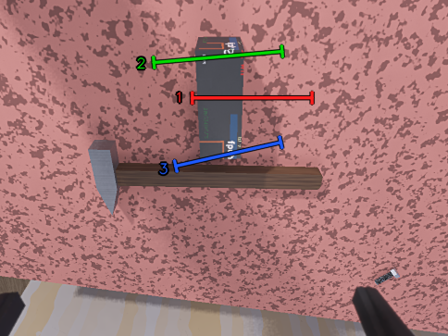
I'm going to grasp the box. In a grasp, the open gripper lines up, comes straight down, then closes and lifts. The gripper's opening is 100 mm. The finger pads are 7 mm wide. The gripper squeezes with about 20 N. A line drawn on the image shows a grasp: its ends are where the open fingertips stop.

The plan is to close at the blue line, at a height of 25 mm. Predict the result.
A finger catches its edge, and pushes it aside.
